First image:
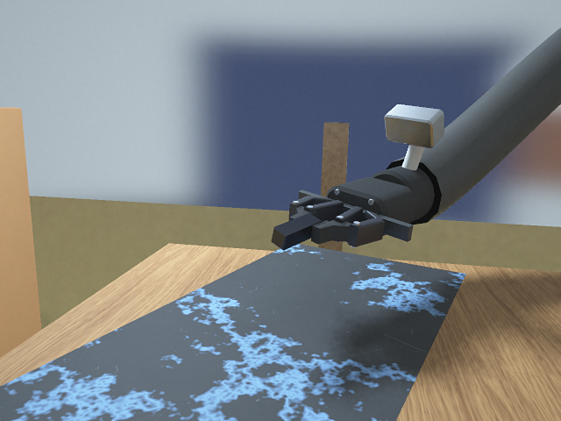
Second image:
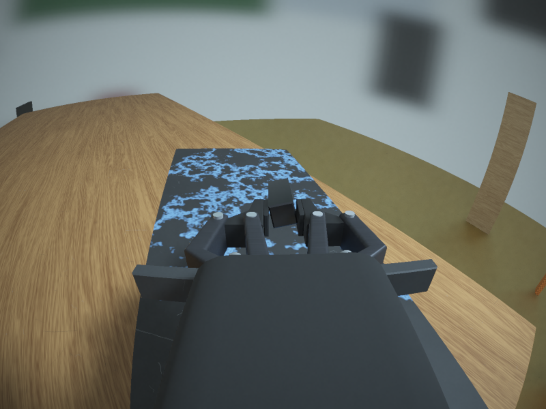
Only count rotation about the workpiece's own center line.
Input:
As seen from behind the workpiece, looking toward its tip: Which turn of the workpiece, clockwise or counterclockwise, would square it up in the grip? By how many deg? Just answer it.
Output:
12 deg clockwise

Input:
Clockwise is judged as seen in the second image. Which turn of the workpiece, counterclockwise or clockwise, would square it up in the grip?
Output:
Clockwise

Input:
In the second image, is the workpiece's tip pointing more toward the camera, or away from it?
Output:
Away

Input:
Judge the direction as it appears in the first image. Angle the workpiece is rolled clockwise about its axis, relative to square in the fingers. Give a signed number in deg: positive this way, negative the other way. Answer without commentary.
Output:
12
